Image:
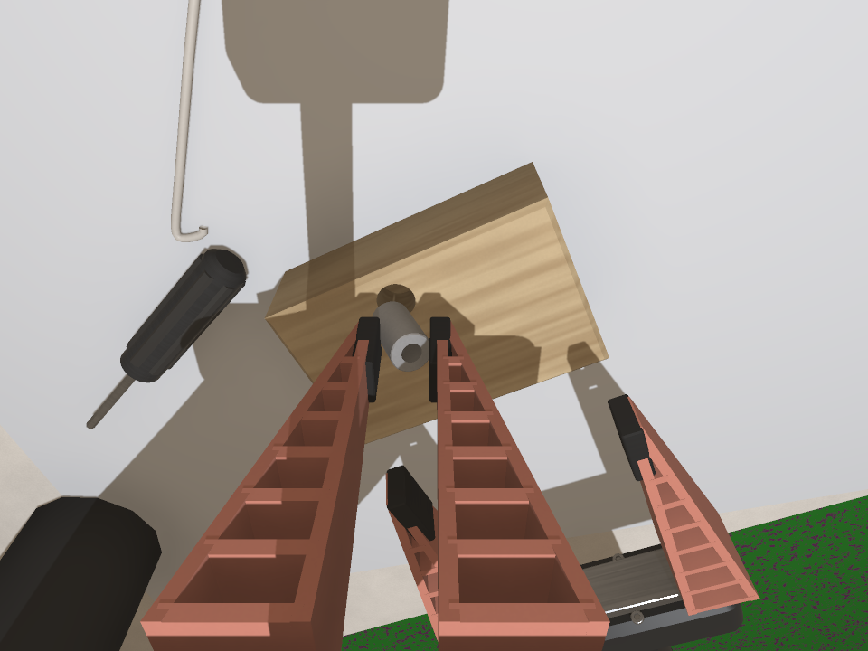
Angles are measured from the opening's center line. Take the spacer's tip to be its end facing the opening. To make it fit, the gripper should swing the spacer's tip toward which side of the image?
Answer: Right
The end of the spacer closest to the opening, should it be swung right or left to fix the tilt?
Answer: It should be swung right.
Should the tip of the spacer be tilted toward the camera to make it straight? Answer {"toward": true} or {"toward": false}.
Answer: {"toward": true}
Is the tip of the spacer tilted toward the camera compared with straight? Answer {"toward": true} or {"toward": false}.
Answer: {"toward": false}
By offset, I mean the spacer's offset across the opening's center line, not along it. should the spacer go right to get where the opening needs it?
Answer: yes
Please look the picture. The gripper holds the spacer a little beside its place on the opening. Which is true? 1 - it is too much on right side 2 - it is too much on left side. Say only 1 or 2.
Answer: 2
